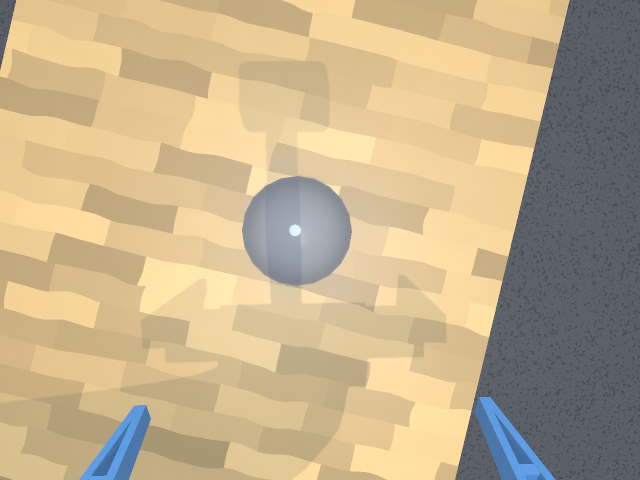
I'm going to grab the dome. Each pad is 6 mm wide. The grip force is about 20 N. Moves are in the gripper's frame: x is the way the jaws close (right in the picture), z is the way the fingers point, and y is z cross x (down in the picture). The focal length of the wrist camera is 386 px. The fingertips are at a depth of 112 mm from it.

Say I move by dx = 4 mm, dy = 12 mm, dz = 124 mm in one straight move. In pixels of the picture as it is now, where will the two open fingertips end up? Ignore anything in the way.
[236, 233] and [399, 231]

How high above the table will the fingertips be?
-22 mm

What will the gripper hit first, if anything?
The table
